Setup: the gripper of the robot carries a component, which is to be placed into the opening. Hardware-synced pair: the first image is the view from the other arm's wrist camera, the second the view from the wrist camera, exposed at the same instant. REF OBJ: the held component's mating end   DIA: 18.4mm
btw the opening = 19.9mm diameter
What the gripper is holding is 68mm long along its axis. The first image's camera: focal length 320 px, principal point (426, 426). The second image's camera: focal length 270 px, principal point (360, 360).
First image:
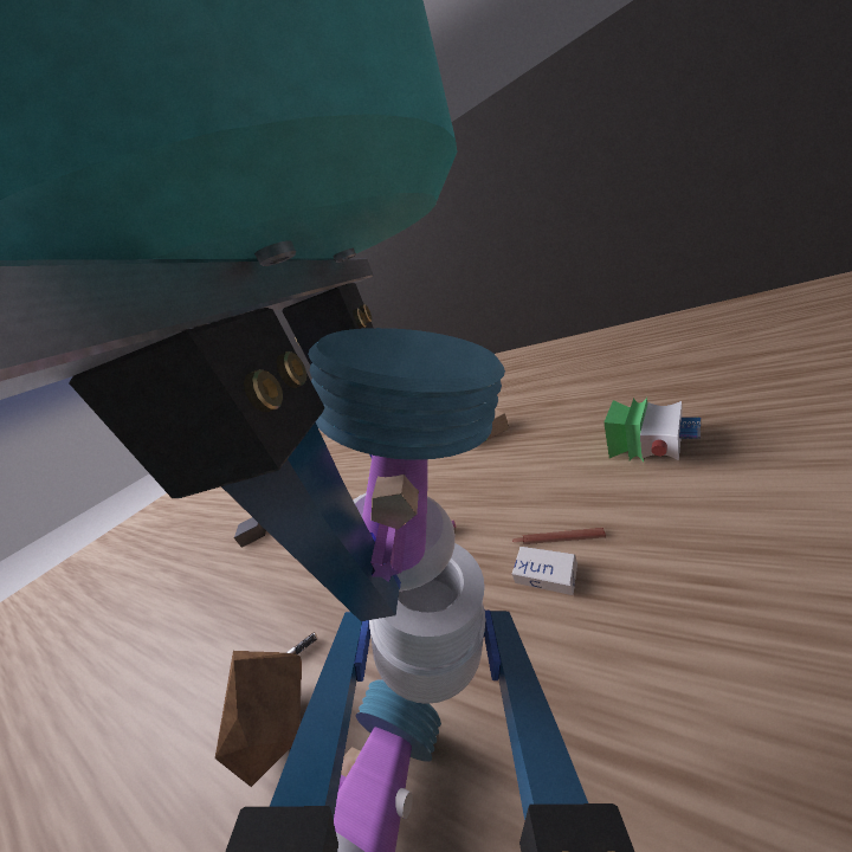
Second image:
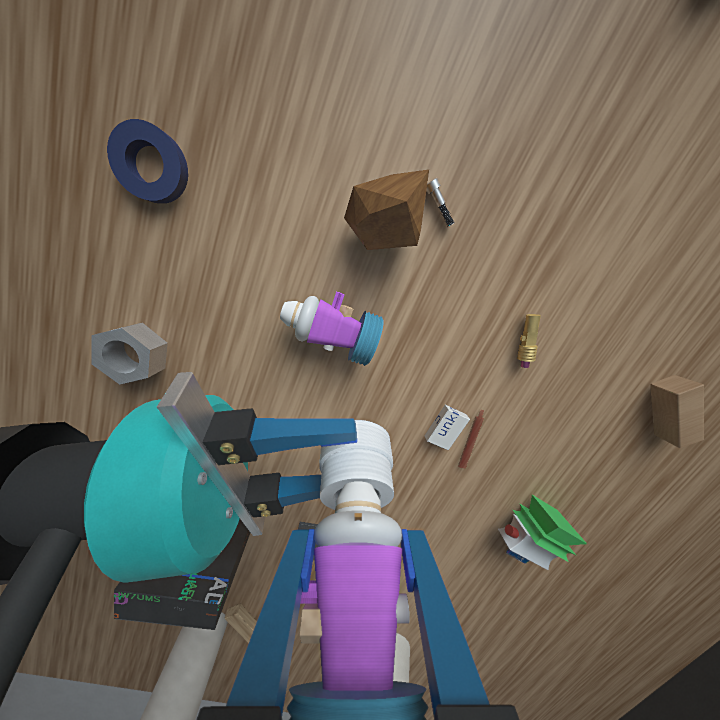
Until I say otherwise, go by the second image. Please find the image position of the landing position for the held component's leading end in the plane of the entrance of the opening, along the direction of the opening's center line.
(358, 485)
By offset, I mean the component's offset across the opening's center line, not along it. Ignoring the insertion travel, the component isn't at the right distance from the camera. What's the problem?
It's too close to the camera.
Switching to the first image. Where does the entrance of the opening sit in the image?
(427, 578)
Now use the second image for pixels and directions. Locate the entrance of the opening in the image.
(357, 496)
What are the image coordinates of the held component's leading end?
(358, 487)
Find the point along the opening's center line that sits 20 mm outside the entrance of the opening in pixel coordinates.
(358, 548)
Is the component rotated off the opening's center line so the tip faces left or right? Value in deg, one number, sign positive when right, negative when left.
1.9
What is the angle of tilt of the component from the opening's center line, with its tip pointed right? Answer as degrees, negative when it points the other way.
1.9
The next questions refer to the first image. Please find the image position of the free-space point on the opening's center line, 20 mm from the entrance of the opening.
(427, 527)
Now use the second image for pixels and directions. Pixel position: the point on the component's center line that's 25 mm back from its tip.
(357, 559)
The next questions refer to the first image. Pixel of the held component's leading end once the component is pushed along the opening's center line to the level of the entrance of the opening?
(391, 576)
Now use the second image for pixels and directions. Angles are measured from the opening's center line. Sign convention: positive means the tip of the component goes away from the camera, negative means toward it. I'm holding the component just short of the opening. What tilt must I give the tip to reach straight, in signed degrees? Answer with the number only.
5.9
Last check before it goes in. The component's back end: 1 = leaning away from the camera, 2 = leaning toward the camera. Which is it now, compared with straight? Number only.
1
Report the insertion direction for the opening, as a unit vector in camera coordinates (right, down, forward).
[-0.03, -0.63, 0.78]
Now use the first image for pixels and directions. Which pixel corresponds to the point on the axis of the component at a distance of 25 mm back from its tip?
(396, 511)
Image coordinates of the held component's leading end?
(391, 574)
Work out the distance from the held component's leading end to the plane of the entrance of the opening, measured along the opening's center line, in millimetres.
1
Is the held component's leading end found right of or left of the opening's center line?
Left
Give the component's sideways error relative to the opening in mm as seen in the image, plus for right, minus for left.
-11 mm
